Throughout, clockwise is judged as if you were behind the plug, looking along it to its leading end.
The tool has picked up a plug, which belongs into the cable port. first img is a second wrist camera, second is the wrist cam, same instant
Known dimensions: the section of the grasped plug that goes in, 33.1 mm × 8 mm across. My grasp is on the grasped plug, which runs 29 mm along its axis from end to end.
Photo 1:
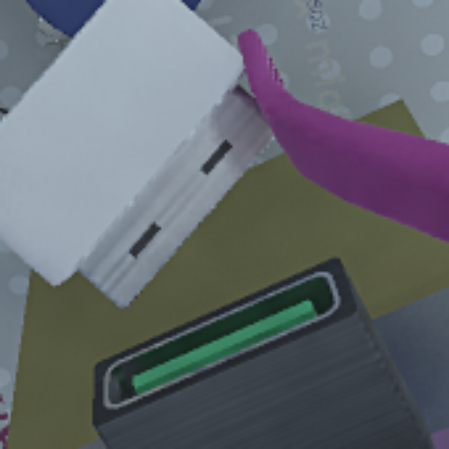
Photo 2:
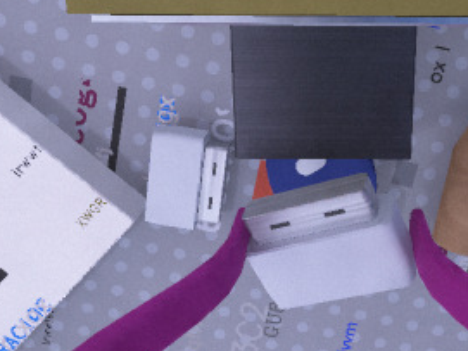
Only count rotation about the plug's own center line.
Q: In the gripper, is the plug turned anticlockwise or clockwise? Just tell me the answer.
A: Anticlockwise
